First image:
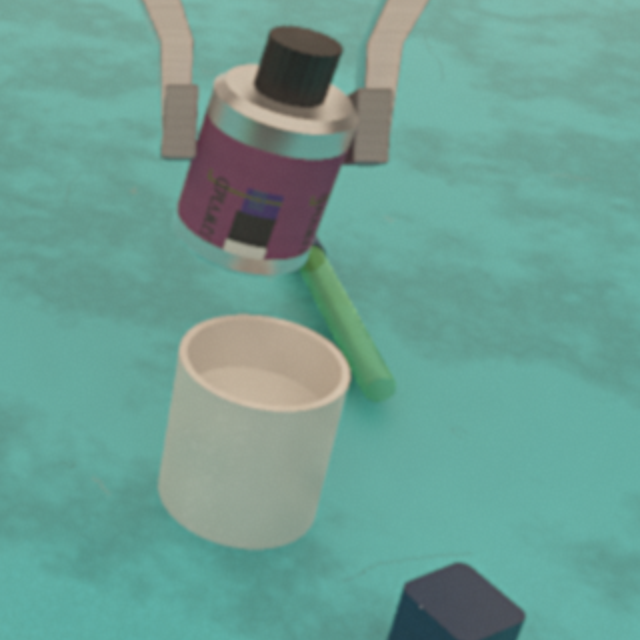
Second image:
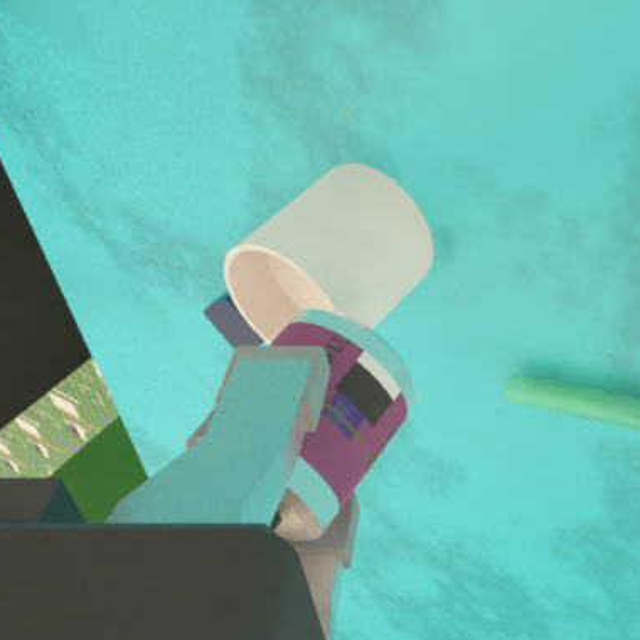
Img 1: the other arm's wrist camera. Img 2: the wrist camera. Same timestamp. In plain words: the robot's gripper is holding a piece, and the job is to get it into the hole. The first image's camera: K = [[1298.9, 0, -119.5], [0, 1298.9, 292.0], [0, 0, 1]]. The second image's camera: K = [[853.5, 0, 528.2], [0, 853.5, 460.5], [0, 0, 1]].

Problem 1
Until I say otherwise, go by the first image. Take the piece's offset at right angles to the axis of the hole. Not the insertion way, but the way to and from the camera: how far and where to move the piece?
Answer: 29.8 mm closer to the camera
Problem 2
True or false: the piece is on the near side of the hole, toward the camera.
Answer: False
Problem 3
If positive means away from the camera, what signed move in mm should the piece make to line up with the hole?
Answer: -29.8 mm
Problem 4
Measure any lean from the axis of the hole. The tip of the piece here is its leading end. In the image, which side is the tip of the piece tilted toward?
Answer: Left
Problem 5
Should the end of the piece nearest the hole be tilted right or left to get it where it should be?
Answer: right
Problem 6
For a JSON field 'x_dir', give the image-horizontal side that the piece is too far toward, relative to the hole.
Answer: left
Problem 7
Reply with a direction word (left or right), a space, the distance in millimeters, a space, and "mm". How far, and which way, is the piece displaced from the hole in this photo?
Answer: left 10.4 mm
